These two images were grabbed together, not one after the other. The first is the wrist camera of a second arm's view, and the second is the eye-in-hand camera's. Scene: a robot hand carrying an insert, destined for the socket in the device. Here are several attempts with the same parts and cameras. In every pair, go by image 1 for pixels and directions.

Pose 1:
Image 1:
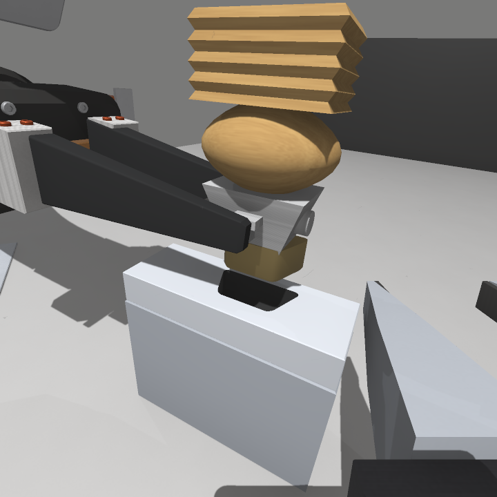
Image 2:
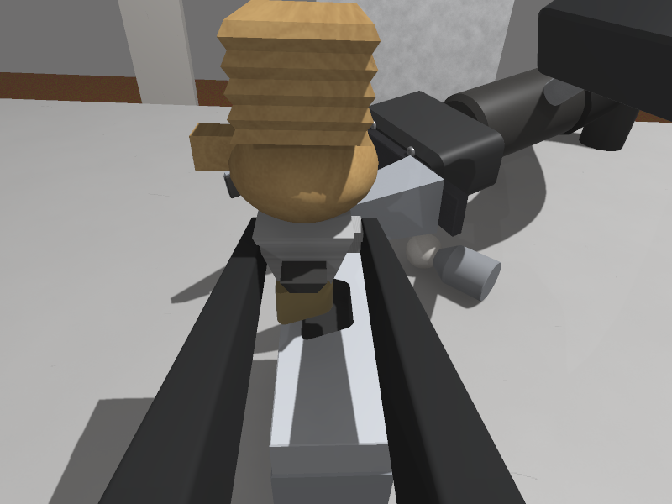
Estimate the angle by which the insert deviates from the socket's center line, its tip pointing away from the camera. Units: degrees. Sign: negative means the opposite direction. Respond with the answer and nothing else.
0

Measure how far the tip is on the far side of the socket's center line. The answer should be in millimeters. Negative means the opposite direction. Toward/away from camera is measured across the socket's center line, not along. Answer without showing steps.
7

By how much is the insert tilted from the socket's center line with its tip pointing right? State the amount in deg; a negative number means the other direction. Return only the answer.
0

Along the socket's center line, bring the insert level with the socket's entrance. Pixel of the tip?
(255, 280)

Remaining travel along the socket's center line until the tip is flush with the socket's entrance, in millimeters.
8 mm

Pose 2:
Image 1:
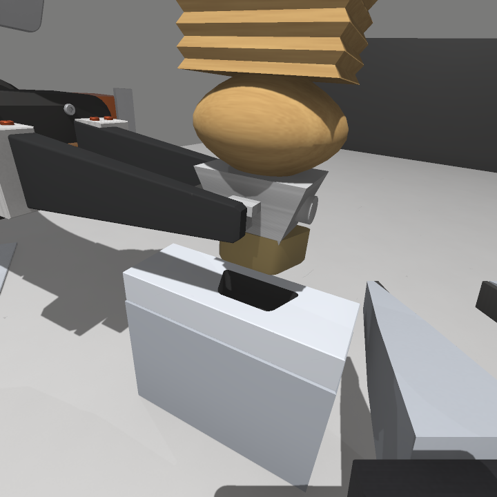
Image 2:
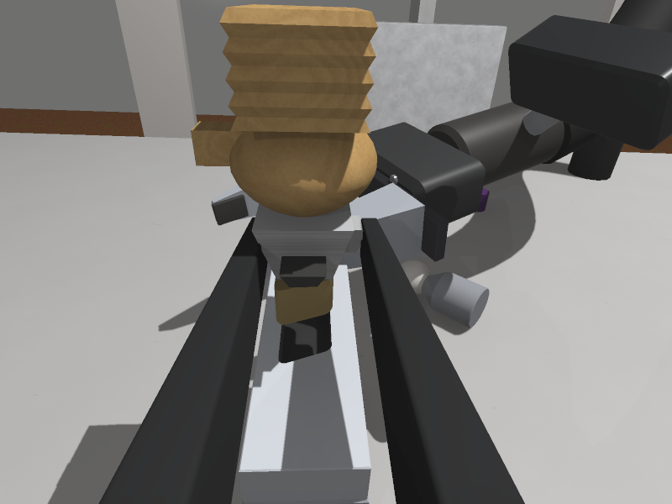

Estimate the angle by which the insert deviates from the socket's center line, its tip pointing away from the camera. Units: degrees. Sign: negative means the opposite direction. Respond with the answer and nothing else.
0

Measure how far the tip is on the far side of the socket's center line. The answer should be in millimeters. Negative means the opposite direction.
0

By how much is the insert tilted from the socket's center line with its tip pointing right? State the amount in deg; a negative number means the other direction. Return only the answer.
0

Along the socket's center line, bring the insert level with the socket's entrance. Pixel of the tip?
(252, 290)

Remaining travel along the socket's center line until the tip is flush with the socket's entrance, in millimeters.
15 mm

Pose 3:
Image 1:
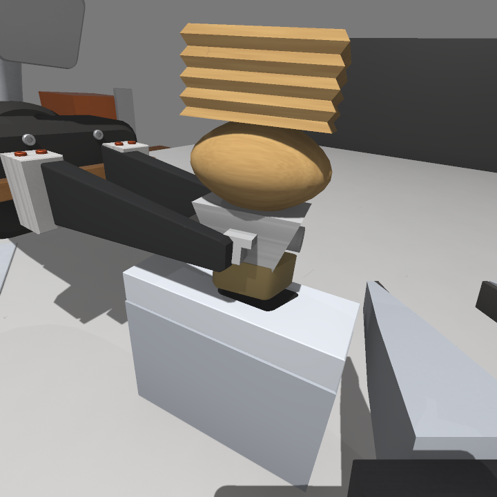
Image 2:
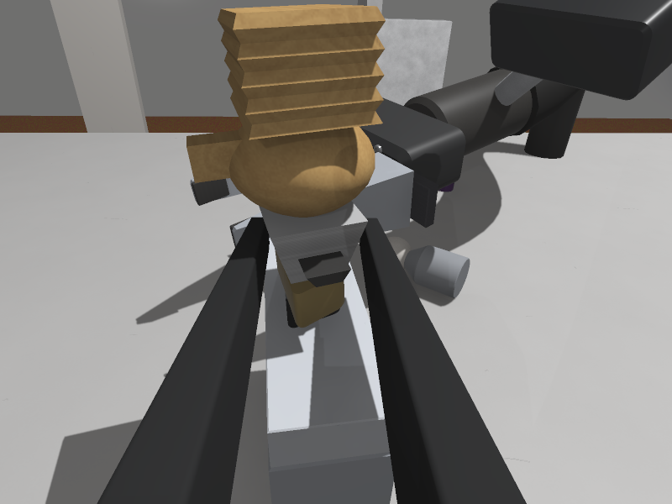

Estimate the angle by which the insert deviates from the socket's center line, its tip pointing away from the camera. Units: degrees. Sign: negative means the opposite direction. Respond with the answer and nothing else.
-3

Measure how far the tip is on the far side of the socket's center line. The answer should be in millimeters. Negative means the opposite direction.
1

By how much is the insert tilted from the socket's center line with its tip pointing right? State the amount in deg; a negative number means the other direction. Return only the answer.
-1

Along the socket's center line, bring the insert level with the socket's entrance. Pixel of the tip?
(245, 288)

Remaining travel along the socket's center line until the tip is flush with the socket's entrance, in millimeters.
2 mm
